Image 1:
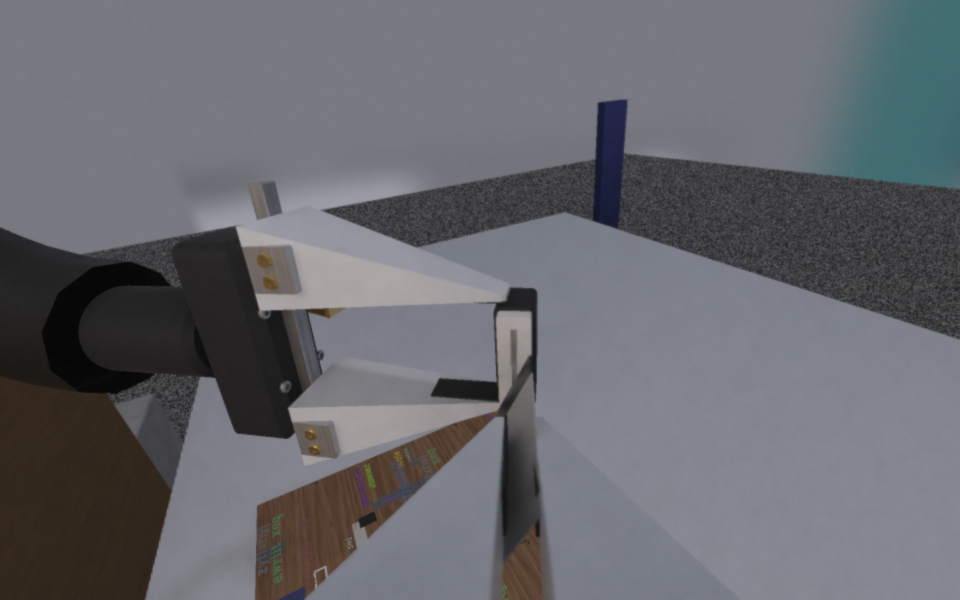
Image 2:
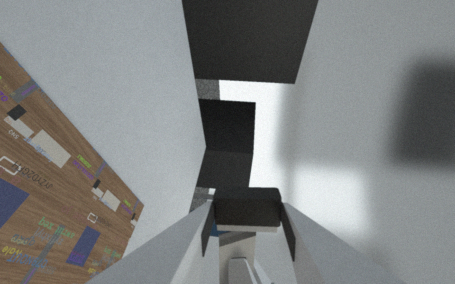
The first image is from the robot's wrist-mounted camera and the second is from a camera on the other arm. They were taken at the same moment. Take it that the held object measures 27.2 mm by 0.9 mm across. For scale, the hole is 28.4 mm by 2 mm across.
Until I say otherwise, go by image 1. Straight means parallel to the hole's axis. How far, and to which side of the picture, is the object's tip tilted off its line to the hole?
5° to the left

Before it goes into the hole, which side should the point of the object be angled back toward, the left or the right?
It should be angled back toward the right.

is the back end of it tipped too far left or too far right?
right

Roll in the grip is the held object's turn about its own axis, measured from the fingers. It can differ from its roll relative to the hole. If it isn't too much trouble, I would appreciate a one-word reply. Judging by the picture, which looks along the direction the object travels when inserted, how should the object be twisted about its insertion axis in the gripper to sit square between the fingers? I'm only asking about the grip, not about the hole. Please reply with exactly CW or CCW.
CCW

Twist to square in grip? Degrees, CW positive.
-26°

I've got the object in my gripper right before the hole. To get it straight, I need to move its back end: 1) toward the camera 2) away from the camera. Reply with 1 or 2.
1

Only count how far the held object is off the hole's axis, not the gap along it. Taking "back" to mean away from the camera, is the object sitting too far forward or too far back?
too far back

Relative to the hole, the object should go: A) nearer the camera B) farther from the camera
A

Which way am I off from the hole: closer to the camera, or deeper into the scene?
Deeper into the scene.

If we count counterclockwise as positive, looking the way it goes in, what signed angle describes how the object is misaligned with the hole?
-26°

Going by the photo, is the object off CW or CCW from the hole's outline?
It's off 26° CW.
